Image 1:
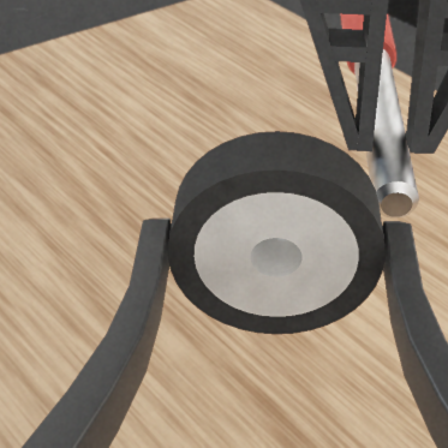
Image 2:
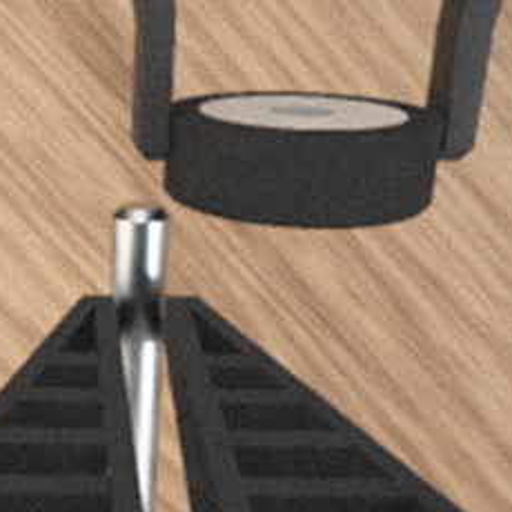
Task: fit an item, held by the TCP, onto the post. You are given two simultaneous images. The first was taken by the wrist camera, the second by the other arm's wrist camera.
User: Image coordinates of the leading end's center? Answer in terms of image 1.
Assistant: (276, 213)
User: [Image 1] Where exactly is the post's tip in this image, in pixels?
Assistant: (396, 204)
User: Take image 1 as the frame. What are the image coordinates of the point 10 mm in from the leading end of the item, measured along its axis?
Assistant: (276, 249)
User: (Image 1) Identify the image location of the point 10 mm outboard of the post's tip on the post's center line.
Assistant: (402, 240)
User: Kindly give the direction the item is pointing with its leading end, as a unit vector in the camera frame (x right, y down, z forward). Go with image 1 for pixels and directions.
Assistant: [0.02, -0.53, 0.85]
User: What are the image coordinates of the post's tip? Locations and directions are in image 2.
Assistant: (141, 205)
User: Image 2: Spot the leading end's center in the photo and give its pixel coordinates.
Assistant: (293, 195)
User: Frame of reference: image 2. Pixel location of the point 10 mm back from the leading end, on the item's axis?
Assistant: (299, 126)
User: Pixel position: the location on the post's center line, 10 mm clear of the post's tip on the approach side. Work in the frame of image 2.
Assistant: (144, 136)
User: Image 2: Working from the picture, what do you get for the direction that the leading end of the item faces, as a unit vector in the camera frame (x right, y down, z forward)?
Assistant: [0.00, 0.93, 0.37]
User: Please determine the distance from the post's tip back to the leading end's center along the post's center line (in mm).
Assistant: 1
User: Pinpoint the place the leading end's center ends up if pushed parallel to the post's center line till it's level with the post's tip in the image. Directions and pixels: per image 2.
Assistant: (292, 202)
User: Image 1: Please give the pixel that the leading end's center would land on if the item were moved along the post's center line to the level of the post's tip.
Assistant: (276, 209)
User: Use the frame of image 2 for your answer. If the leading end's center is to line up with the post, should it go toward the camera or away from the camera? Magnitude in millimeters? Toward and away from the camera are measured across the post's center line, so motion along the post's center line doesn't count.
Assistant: 6 mm toward
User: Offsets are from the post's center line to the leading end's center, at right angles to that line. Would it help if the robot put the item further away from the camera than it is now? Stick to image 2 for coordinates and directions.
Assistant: No
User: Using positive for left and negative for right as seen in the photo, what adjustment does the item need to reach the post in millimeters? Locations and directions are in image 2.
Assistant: +22 mm
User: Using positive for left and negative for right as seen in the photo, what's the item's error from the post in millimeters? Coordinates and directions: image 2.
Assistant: -22 mm
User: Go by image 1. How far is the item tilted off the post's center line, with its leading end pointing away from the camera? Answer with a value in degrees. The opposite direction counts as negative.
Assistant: 0
